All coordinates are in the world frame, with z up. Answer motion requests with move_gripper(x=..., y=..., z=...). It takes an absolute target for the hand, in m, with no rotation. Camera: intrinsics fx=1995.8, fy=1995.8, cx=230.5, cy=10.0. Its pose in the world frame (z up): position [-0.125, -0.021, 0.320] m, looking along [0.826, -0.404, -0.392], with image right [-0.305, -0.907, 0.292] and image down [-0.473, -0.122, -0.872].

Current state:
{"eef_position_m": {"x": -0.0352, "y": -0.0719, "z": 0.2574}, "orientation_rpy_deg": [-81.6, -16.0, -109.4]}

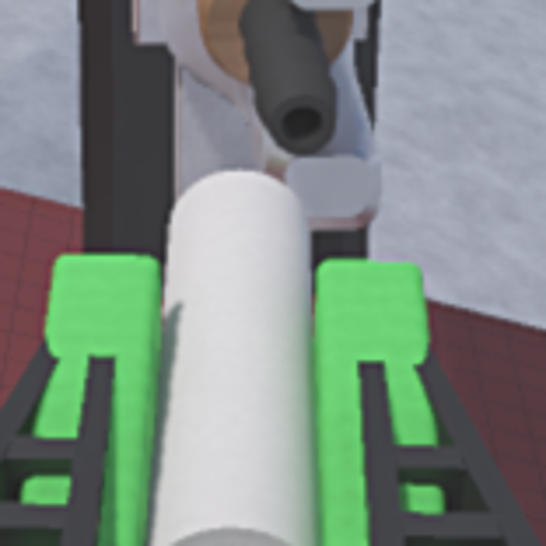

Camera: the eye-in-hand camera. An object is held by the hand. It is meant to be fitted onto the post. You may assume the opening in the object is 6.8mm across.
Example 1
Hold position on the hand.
move_gripper(x=-0.0352, y=-0.0719, z=0.2574)
